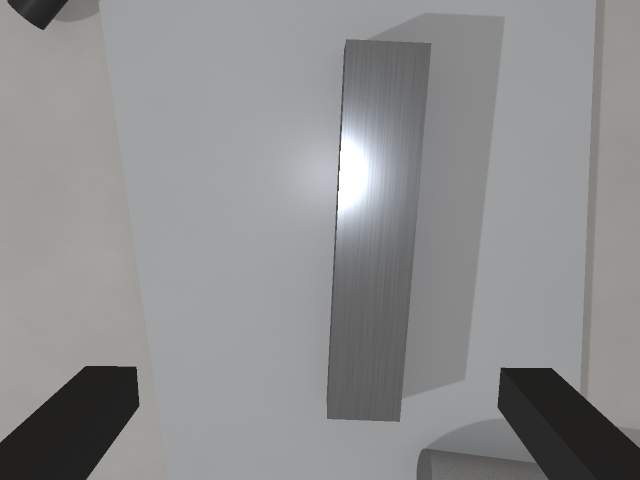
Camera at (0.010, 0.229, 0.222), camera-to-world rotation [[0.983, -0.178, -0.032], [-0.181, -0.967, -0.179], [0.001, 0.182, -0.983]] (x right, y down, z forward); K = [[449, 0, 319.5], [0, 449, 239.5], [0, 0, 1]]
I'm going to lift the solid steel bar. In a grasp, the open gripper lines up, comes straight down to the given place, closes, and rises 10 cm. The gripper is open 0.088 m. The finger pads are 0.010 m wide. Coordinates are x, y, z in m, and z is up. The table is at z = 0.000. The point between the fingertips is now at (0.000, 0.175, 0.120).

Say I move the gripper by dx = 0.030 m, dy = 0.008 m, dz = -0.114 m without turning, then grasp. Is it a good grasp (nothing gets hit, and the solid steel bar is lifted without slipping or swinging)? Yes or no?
Yes

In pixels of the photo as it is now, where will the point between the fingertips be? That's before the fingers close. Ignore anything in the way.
(376, 243)
